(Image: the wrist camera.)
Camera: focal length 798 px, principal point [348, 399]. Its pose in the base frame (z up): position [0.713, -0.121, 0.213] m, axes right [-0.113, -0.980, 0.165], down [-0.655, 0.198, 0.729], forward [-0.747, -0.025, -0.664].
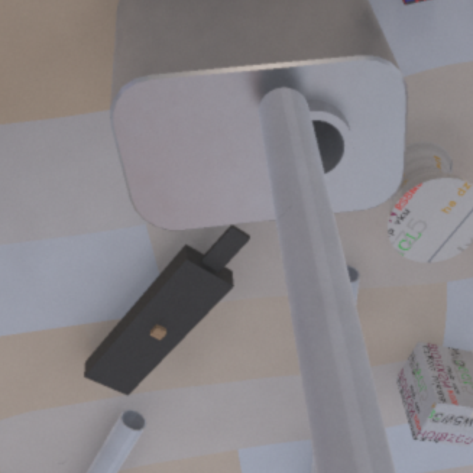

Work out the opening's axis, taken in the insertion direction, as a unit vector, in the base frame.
[0.00, 0.00, -1.00]
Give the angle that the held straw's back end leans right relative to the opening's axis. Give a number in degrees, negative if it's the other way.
-1
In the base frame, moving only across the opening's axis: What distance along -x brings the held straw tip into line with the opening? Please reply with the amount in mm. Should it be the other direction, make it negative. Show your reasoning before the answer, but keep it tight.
Move right ≈ 4.3 mm, along [0.06, -1.00, 0.00]
Move farther from the camera ≈ 10.2 mm, along [-1.00, -0.06, 0.00]
x: 4.3 × 0.06 + 10.2 × -1.0 = -9.9 mm
Answer: +9.9
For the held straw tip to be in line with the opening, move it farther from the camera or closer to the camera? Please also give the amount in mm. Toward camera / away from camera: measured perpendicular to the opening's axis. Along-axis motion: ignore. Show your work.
Tip at [283, 111], opening at [313, 149]
Gap along the axis ≈ 0.3 mm
Pushed straight in, it lands at [283, 110]
Its miss has a component of 44.6 px closer to the camera
Scale that way ≈ 4.37 px/mm
Offset = 44.6 / 4.37 = 10.2 mm
Answer: 10.2 mm farther
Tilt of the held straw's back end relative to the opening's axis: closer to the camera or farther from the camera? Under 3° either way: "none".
none
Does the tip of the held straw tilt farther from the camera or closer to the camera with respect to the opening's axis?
closer
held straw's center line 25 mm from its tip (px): [297, 182]
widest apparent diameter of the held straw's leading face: 50 px
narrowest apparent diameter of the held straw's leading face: 46 px
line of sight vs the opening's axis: 31°
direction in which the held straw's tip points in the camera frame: [-0.16, -0.75, 0.64]
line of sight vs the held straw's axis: 30°
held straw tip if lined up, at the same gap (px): [313, 149]
